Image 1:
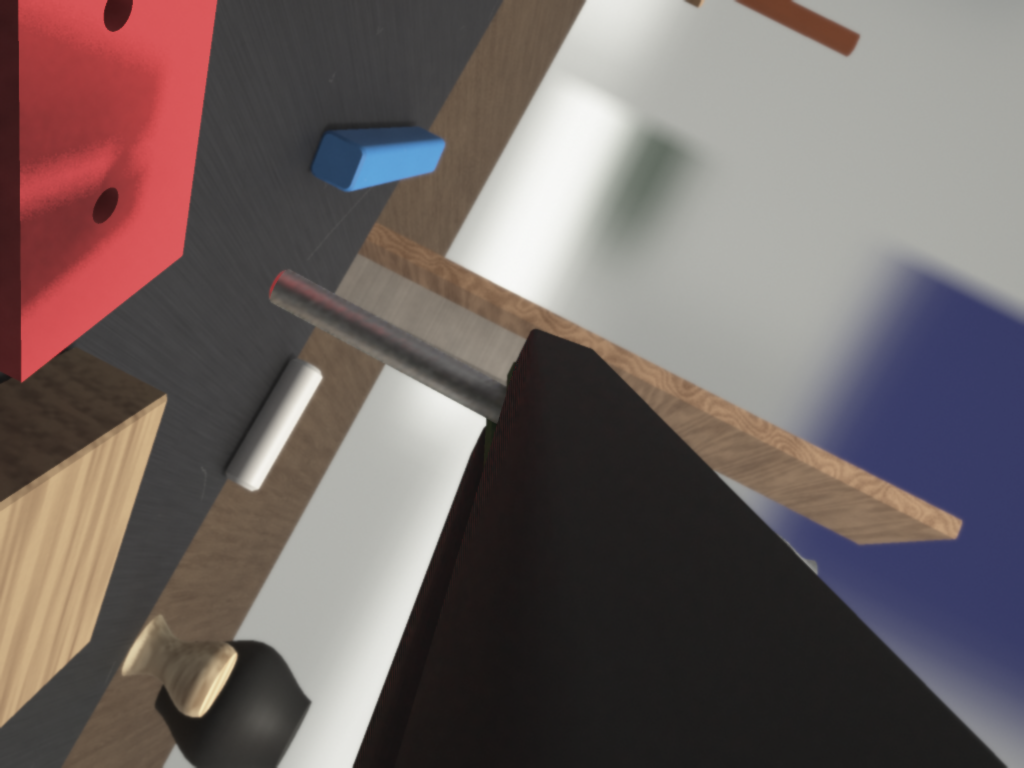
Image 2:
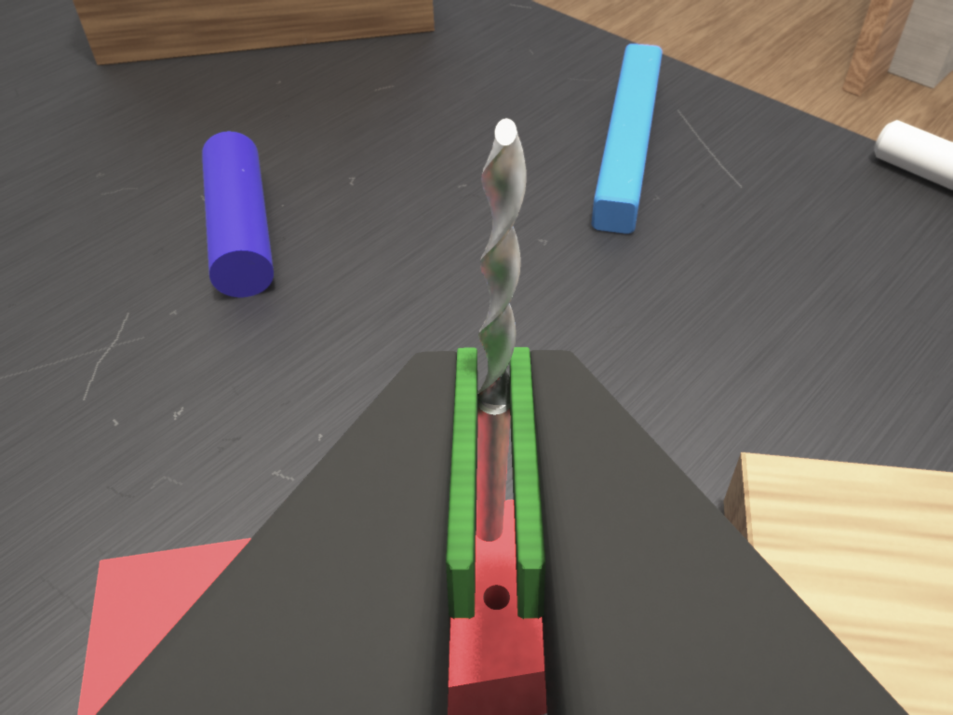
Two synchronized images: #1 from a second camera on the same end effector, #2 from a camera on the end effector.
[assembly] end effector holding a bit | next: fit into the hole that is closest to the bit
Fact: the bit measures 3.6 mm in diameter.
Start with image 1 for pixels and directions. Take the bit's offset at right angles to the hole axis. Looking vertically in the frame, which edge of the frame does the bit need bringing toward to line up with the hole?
The bottom edge
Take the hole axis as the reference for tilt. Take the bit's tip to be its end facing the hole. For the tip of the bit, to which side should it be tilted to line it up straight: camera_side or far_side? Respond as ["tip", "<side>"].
["tip", "far_side"]
